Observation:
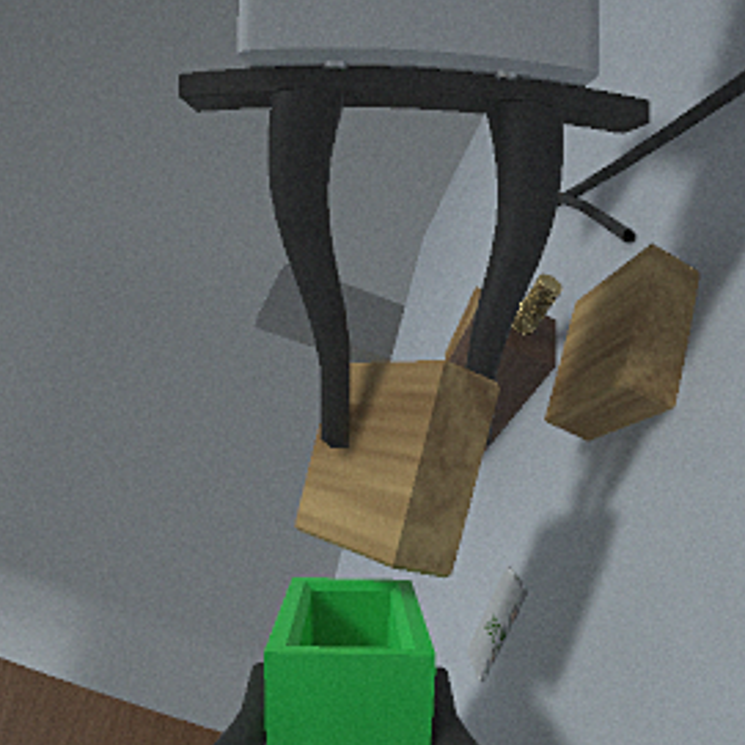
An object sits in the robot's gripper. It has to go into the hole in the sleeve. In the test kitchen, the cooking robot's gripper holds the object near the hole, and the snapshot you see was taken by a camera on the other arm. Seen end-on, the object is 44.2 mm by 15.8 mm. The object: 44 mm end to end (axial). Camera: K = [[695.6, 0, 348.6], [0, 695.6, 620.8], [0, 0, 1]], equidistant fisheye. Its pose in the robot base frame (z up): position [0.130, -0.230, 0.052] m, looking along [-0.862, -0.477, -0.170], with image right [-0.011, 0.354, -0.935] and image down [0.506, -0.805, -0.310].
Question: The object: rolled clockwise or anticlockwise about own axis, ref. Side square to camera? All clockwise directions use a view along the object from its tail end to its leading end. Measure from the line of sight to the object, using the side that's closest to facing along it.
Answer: anticlockwise
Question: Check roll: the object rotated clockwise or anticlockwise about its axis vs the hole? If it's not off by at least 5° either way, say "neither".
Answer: anticlockwise
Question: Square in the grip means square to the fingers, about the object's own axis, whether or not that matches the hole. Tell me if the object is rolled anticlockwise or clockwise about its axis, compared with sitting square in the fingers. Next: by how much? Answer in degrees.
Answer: anticlockwise, 32°
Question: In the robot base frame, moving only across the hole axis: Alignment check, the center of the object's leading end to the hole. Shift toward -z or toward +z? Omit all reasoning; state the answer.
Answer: +z
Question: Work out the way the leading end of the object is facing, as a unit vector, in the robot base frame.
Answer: [0.32, -0.94, -0.10]
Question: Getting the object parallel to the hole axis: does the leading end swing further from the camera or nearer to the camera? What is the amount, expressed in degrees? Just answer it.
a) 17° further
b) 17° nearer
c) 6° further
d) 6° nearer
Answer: c
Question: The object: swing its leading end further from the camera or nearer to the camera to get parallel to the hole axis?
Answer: further
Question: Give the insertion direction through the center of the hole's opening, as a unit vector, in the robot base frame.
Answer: [0.24, -0.91, -0.33]
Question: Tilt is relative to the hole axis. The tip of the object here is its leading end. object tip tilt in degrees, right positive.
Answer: -13
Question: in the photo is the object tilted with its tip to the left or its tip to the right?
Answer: left
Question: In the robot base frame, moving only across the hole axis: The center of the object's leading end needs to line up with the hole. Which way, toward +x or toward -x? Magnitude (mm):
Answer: Hard to tell from this view: somewhere between 4.0 mm +x and 14.0 mm +x. A closer look or another angle would help.
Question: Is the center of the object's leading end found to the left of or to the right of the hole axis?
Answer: right
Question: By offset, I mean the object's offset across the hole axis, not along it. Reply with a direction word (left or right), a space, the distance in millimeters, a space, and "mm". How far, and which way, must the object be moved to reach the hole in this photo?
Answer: left 3.0 mm
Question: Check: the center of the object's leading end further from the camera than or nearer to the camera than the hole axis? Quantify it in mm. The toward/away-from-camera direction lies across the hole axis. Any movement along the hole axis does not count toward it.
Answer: Can't tell exactly from this view: probably between 4.0 mm further and 14.0 mm further. A closer look or another angle would help.
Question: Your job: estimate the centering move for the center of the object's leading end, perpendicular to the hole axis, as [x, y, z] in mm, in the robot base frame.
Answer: [10.5, 1.4, 3.8]
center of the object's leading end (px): [365, 552]
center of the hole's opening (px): [351, 609]
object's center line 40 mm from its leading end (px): [407, 385]
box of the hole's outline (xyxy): [297, 582, 403, 644]
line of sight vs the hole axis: 74°
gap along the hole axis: 10.8 mm
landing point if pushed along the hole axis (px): [364, 597]
